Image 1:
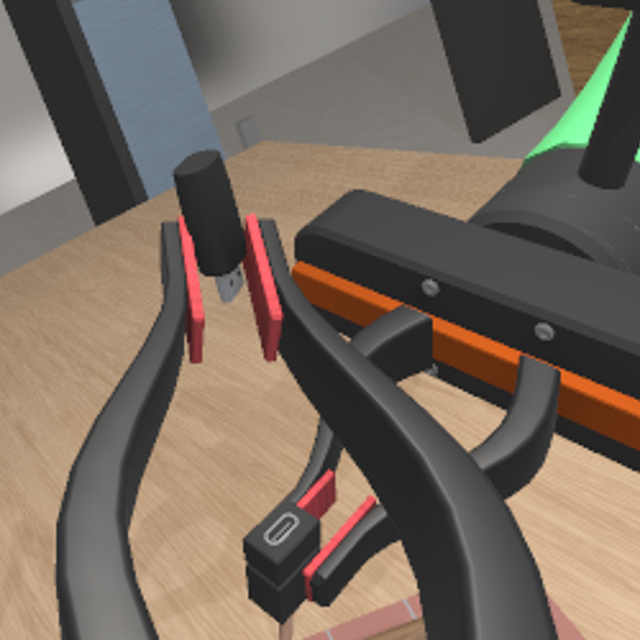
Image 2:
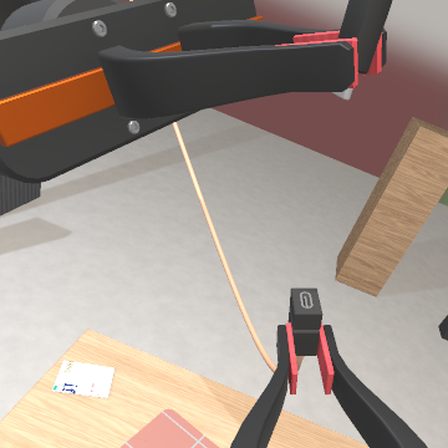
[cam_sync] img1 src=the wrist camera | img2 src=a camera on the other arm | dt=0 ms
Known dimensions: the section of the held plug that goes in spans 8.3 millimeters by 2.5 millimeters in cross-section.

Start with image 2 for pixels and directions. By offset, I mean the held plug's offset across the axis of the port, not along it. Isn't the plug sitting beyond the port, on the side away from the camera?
Yes
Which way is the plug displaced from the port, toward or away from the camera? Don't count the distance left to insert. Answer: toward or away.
away
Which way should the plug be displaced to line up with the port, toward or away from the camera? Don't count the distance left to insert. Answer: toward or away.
toward
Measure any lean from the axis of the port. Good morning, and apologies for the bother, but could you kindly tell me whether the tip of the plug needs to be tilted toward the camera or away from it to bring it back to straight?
Away
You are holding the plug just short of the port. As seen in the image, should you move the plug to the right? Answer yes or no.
No
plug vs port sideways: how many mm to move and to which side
2.9 mm, left
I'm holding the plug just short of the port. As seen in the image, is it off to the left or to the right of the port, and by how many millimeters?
To the right, 2.9 mm
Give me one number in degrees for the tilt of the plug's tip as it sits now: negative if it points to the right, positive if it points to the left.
+12°
